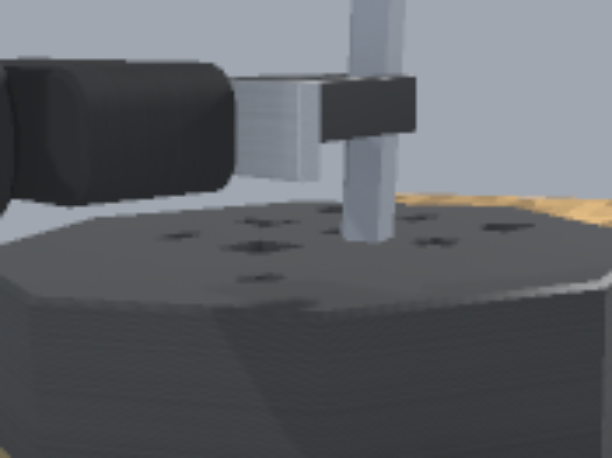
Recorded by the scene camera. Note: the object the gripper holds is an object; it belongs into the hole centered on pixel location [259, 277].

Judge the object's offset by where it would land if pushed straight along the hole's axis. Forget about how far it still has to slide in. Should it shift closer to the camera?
No

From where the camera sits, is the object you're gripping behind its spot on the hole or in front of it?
In front

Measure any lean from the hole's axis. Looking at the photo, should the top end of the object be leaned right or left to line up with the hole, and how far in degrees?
Left, 3°

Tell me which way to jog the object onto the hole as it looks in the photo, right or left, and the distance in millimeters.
Left, 29.4 millimeters

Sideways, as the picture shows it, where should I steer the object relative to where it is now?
Further left
